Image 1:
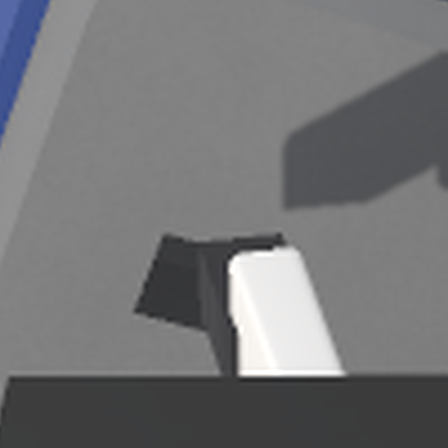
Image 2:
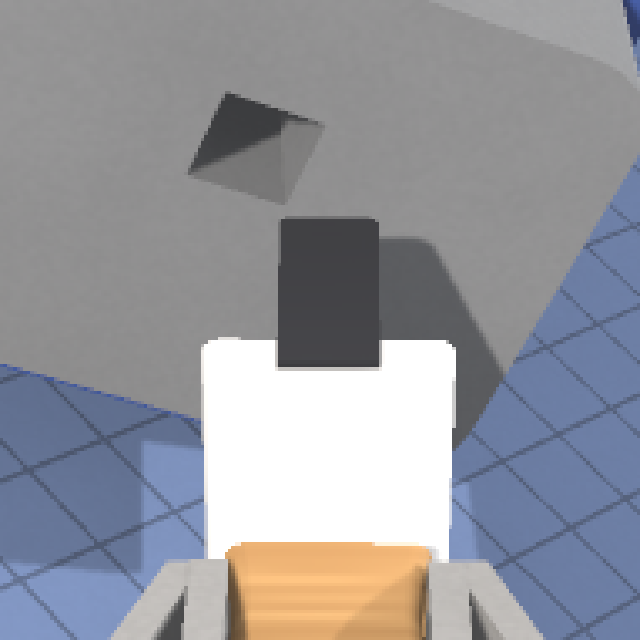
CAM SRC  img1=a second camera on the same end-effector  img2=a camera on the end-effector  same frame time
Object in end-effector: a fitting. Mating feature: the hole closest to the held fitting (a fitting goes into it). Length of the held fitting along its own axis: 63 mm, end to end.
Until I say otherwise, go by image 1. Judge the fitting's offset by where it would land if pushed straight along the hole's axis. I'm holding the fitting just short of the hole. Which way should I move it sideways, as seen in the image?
Left.
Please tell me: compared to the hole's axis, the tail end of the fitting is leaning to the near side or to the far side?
Far side
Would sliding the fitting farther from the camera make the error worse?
No
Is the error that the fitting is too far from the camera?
No
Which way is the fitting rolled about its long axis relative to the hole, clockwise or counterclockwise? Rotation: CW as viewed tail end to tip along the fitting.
Counterclockwise
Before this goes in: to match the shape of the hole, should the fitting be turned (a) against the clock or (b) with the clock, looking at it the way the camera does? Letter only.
b
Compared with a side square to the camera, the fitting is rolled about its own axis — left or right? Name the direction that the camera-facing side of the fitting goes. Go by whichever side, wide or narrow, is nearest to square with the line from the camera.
Right
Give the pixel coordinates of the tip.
[238, 268]
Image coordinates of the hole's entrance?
[191, 284]
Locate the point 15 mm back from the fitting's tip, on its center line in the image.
[272, 358]
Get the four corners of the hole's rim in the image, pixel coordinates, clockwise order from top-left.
[163, 232], [249, 256], [218, 335], [133, 312]
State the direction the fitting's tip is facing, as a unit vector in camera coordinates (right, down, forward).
[-0.23, -0.53, 0.82]
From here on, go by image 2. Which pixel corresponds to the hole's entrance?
[255, 150]
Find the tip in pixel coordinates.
[328, 248]
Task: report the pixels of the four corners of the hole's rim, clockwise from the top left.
[225, 91], [326, 124], [285, 206], [186, 174]
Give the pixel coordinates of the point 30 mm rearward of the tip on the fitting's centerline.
[327, 540]
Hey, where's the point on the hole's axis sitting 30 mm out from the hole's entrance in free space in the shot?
[267, 419]
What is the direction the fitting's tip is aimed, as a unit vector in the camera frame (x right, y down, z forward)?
[-0.01, -0.71, 0.70]
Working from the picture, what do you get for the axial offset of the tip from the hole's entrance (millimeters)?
8.1 mm
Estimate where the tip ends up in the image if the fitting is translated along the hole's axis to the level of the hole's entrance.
[323, 181]
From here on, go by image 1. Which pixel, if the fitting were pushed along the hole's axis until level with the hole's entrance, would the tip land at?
[223, 228]
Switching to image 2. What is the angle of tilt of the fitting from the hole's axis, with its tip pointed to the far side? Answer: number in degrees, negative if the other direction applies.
-1
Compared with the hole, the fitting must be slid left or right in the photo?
Left
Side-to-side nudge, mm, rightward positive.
-4.9 mm
